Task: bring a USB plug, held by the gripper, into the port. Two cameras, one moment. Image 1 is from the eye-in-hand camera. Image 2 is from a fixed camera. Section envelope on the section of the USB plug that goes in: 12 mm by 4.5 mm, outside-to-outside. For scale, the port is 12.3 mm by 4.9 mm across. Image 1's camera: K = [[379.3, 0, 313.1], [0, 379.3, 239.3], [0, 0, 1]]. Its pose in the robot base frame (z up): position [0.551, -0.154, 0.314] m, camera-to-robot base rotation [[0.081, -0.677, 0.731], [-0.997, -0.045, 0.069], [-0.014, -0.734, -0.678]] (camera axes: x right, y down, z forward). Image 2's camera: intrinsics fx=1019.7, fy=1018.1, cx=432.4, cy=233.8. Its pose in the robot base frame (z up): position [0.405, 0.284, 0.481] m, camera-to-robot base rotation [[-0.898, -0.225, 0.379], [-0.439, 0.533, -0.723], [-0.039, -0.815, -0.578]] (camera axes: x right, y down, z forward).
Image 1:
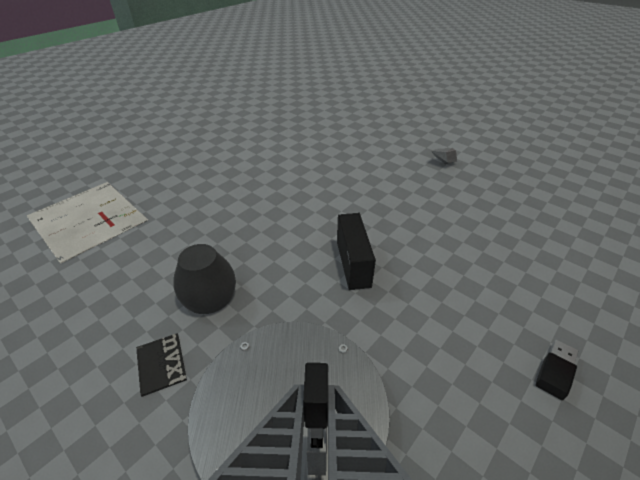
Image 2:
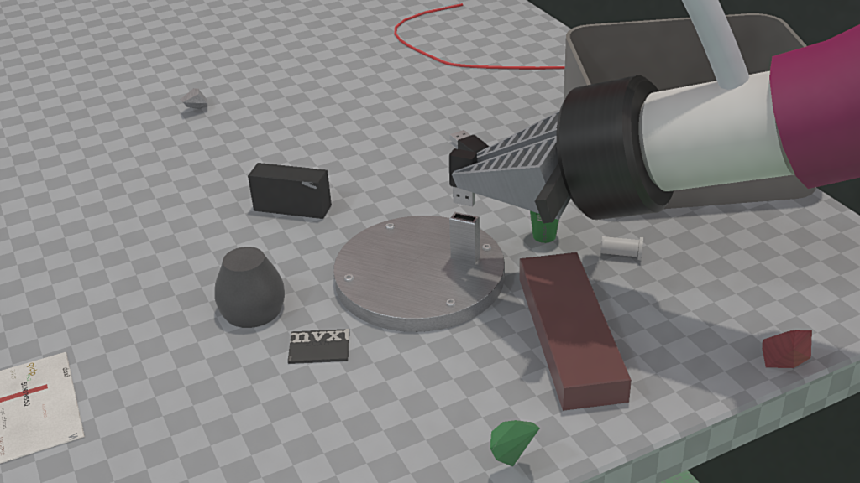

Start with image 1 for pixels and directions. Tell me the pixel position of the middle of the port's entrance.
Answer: (317, 431)

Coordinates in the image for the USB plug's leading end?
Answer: (316, 421)

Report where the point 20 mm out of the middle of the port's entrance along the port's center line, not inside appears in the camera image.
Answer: (316, 410)

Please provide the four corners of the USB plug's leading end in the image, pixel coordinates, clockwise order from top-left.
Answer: (311, 406), (323, 406), (322, 438), (310, 438)

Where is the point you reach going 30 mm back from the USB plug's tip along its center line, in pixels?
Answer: (316, 385)

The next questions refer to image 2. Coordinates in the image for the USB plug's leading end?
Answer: (464, 202)

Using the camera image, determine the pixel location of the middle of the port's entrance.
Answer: (464, 217)

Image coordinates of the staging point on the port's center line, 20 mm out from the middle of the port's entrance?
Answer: (463, 187)

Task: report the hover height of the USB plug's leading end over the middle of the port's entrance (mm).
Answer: 10 mm

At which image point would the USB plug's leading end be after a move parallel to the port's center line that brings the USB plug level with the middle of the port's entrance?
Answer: (464, 217)

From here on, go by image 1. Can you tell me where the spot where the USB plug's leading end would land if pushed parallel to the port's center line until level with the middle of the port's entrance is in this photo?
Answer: (317, 432)

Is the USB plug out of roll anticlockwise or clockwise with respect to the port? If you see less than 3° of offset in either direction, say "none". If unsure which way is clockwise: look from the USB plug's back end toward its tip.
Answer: none

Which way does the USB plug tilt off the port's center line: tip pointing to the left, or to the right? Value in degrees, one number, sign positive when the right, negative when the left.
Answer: 0

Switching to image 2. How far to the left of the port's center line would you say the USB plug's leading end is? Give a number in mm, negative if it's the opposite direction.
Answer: 0

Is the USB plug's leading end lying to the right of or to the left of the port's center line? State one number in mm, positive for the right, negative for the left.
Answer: 0
